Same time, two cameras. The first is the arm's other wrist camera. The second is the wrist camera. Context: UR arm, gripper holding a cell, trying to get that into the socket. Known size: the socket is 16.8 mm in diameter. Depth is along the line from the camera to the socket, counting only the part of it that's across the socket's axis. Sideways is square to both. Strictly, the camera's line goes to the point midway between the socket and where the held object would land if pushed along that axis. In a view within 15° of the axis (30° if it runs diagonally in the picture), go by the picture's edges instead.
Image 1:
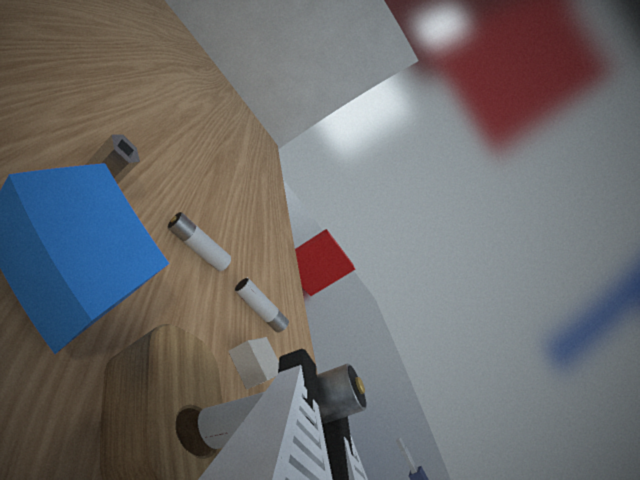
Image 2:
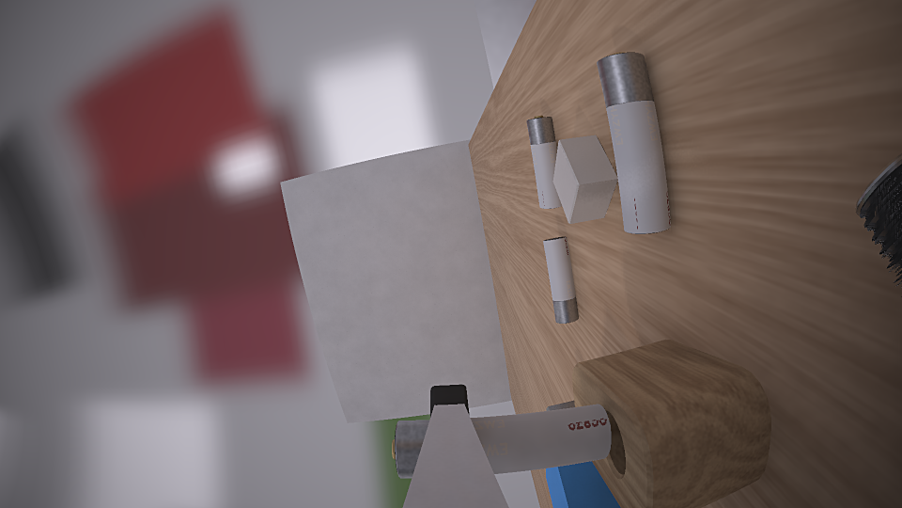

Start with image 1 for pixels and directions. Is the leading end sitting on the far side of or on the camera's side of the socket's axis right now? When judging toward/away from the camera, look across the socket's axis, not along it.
far side
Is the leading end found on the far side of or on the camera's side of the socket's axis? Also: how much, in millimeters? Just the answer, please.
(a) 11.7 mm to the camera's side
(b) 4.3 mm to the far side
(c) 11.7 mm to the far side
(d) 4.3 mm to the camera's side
b
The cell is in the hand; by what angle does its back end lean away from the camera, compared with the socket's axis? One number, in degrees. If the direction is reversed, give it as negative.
5.7
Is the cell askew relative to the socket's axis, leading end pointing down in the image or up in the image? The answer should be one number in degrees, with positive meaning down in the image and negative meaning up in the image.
-6.4
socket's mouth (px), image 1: [197, 431]
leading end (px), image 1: [211, 428]
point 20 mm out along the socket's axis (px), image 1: [243, 414]
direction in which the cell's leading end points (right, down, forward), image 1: [-0.90, 0.41, 0.13]
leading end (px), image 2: [601, 431]
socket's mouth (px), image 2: [612, 444]
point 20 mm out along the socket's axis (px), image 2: [535, 464]
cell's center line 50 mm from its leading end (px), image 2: [398, 449]
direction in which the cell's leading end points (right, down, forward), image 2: [1.00, -0.05, 0.02]
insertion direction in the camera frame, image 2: [0.98, -0.18, -0.03]
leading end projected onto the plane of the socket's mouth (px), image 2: [609, 428]
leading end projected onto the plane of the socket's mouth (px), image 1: [206, 429]
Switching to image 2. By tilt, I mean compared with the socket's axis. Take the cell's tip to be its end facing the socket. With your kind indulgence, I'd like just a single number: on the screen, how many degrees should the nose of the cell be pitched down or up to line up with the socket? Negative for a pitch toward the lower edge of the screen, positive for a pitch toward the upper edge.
+5.0°
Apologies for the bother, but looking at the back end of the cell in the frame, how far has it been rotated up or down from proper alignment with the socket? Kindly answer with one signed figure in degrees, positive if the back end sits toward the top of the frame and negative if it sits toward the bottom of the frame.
+5.0°
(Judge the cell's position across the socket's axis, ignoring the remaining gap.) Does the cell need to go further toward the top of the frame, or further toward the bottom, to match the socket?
Further toward the bottom
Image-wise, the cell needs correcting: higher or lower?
Lower
